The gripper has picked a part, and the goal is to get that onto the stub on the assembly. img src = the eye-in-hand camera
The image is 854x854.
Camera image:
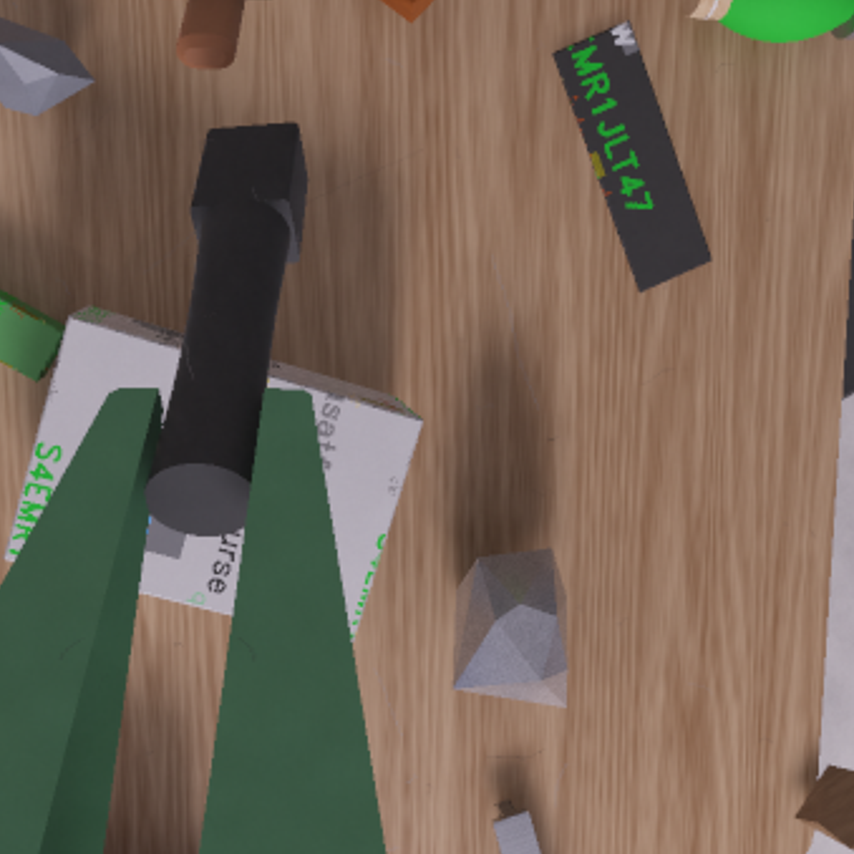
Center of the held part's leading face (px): [258, 155]
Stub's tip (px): [204, 56]
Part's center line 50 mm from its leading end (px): [226, 349]
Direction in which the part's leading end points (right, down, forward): [0.00, -0.72, 0.69]
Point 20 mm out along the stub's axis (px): [190, 125]
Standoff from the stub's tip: 6 mm
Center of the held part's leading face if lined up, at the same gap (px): [200, 77]
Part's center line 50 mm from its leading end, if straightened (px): [230, 360]
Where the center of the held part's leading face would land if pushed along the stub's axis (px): [261, 134]
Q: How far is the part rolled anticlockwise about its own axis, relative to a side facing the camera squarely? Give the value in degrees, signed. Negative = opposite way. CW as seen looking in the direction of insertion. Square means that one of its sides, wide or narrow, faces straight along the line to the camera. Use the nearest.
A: 19
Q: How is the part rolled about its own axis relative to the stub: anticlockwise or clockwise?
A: Anticlockwise
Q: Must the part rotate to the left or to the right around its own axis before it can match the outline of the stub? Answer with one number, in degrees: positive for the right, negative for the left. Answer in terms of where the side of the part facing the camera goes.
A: 6
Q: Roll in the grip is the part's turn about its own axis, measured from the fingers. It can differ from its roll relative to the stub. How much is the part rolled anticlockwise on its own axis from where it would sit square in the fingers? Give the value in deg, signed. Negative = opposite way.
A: 6
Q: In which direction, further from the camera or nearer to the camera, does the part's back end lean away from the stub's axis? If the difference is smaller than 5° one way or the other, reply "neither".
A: neither
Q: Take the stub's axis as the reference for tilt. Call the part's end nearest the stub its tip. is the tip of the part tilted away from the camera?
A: yes
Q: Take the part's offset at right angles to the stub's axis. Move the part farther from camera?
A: No
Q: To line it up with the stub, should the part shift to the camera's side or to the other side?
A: the camera's side
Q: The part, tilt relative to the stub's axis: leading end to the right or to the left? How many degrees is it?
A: Right, 1°
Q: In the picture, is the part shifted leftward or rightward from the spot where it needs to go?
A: It's shifted rightward.
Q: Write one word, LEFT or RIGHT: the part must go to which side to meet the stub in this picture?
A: LEFT
